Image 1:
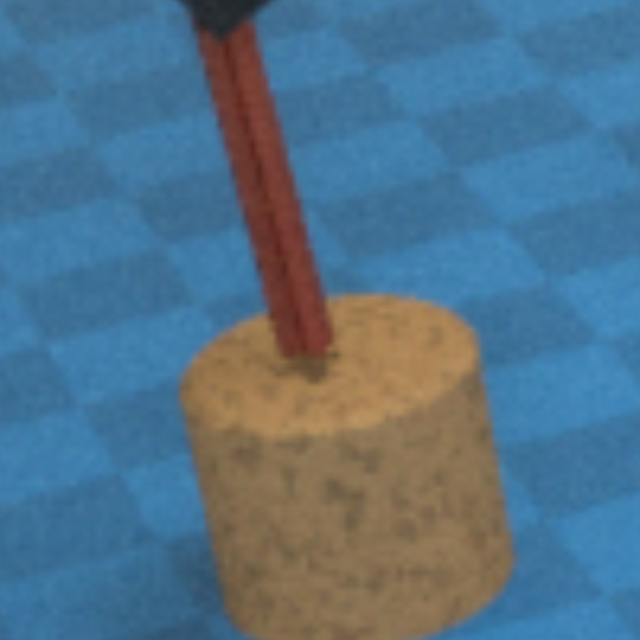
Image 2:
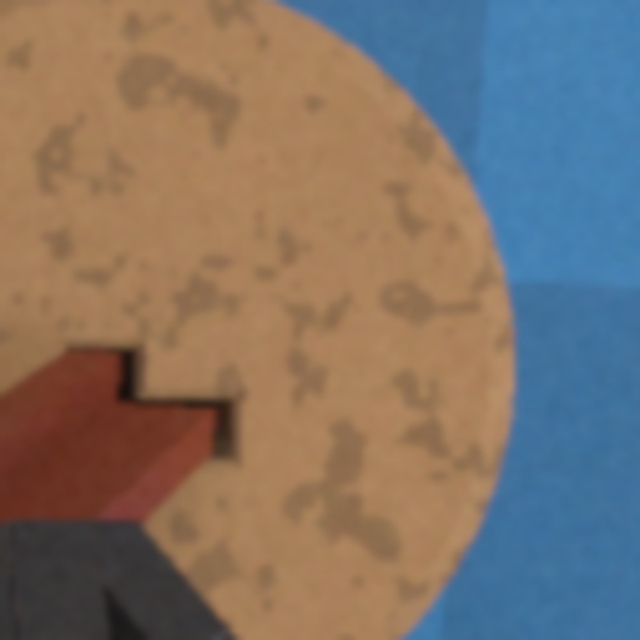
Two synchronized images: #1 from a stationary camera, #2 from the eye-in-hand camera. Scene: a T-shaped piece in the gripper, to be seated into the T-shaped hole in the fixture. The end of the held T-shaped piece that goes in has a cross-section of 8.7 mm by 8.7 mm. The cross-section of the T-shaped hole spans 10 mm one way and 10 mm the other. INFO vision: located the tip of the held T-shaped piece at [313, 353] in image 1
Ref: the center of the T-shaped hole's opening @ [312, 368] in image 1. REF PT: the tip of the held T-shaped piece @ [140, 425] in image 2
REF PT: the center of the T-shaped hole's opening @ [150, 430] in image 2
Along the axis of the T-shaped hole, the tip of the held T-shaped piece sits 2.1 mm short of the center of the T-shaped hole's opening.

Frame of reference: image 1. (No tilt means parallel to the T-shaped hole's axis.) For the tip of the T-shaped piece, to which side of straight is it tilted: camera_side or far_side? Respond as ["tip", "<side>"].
["tip", "camera_side"]
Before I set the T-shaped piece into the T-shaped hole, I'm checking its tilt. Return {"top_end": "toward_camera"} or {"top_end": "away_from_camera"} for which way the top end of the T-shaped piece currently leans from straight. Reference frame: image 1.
{"top_end": "away_from_camera"}
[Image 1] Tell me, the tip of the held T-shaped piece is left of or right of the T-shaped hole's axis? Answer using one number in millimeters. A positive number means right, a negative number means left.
0.5
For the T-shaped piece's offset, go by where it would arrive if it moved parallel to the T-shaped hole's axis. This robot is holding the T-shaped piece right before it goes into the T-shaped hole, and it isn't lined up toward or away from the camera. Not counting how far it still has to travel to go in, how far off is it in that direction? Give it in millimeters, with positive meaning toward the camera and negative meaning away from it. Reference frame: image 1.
-0.8 mm
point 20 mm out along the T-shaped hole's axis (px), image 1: [289, 251]
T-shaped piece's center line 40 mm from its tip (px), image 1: [247, 102]
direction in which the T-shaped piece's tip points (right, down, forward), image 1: [0.22, 0.90, 0.37]
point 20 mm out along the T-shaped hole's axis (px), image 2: [164, 499]
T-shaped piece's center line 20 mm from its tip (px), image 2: [60, 494]
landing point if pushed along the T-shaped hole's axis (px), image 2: [139, 419]
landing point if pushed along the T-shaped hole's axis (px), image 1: [315, 365]
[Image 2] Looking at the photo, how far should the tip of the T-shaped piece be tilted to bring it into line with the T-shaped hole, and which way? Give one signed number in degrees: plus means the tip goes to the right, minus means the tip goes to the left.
-13.8°
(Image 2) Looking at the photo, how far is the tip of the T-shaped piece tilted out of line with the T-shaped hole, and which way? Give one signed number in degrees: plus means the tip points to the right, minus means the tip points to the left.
13.8°
